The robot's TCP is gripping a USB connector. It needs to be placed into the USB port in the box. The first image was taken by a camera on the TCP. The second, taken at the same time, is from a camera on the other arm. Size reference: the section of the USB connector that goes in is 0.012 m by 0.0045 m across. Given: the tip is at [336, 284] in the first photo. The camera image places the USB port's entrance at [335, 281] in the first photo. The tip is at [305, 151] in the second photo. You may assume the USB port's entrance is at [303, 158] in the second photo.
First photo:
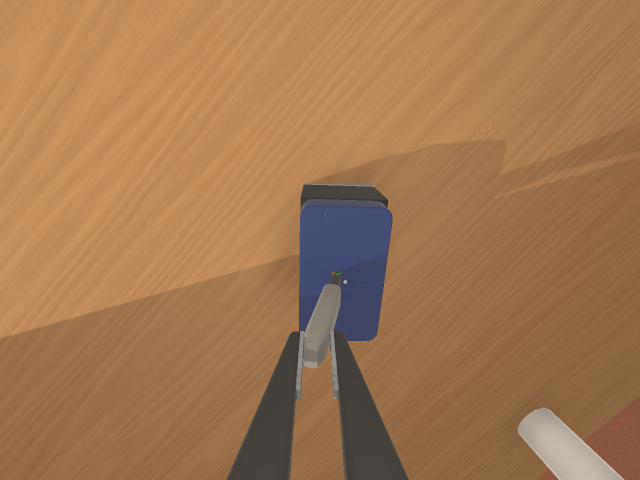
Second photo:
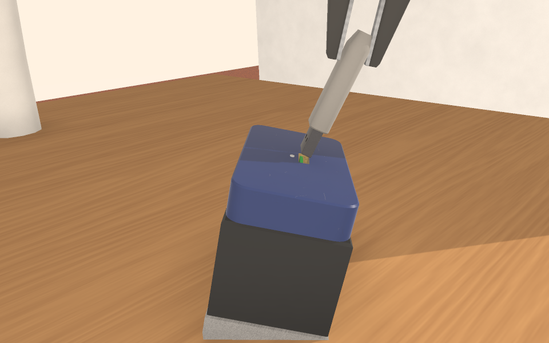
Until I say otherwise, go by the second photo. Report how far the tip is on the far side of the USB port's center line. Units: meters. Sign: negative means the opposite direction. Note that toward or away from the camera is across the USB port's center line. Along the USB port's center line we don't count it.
0.0000
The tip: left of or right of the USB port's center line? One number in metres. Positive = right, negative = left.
0.0000
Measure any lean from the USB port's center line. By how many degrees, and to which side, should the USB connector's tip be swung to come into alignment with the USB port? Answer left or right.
14 degrees, right
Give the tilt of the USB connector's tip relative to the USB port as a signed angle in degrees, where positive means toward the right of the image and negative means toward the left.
-14°
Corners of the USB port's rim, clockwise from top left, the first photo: [332, 271], [340, 271], [339, 291], [331, 290]
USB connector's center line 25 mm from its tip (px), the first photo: [326, 311]
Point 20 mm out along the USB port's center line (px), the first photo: [338, 302]
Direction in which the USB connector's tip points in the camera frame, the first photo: [0.23, -0.35, 0.91]
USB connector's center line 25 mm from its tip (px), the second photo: [331, 99]
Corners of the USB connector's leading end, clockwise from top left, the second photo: [300, 145], [309, 149], [310, 158], [301, 154]
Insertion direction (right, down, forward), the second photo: [-0.18, 0.92, 0.36]
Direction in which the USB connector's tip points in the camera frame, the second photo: [-0.41, 0.85, 0.33]
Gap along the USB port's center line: 0.0032 m
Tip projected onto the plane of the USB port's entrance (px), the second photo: [303, 158]
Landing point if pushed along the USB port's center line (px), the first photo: [335, 281]
